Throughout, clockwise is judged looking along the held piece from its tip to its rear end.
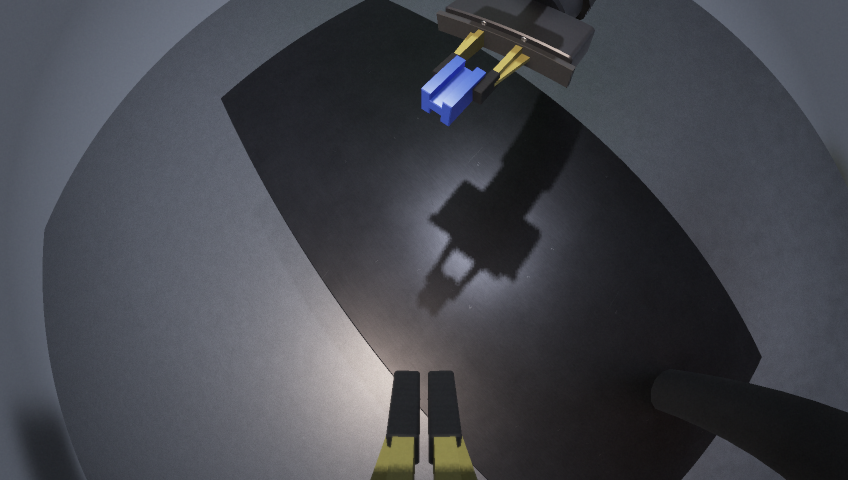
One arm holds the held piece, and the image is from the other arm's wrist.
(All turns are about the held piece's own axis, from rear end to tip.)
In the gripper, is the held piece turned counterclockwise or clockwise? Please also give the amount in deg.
9.9 degrees clockwise
